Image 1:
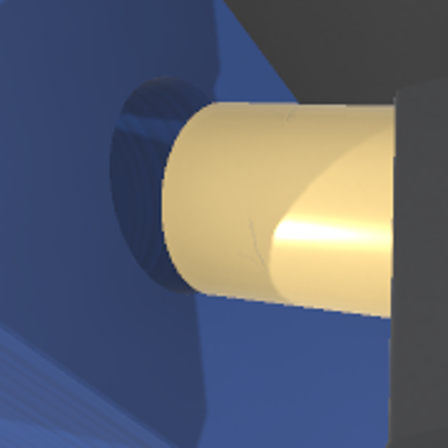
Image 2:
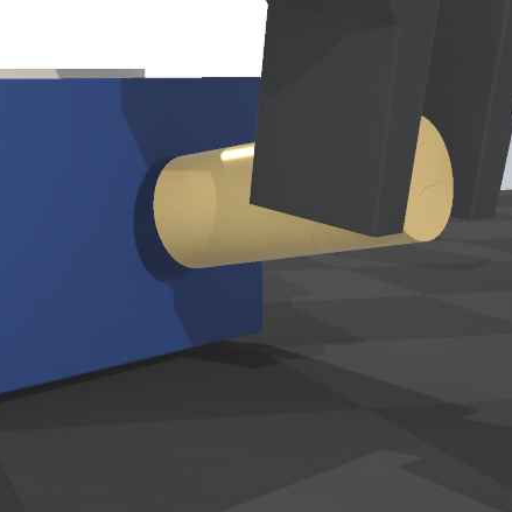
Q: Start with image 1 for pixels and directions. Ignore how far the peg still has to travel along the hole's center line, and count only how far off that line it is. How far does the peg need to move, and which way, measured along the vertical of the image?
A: 1.9 mm toward the top

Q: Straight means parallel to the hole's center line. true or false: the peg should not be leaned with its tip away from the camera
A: true

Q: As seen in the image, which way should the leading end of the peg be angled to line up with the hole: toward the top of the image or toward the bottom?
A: bottom

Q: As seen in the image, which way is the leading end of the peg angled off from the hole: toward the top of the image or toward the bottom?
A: top
